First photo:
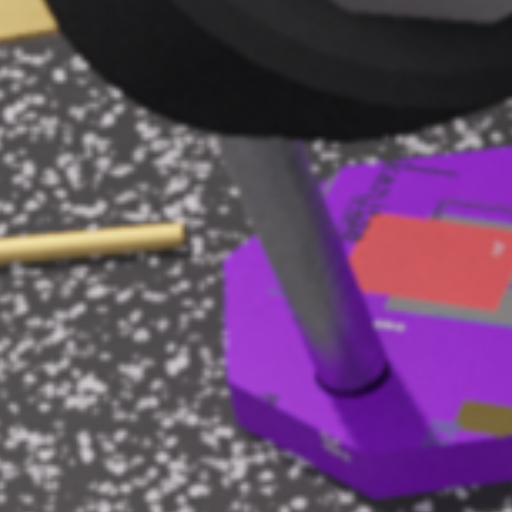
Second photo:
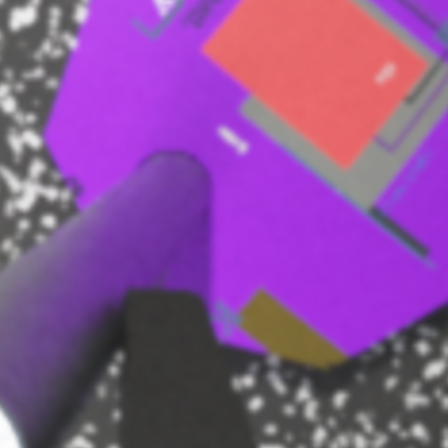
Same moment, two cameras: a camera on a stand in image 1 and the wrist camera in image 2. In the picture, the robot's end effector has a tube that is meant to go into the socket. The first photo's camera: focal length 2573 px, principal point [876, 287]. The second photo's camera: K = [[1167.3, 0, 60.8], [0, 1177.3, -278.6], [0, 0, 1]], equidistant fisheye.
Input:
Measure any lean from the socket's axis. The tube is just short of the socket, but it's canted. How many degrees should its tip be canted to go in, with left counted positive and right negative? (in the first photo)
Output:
+8°

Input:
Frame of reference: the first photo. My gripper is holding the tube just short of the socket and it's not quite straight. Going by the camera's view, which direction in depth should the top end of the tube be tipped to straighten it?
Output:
Away from the camera
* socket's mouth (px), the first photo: [353, 371]
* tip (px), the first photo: [351, 362]
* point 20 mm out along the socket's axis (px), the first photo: [338, 290]
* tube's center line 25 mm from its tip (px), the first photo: [314, 273]
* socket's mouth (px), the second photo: [170, 191]
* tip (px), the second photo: [171, 191]
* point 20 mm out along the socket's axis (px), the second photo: [176, 202]
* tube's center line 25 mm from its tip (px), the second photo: [150, 214]
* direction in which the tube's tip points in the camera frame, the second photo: [0.21, 0.26, 0.94]
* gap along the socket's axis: 2.2 mm
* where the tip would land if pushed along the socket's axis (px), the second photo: [170, 190]
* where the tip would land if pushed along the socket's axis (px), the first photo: [352, 371]
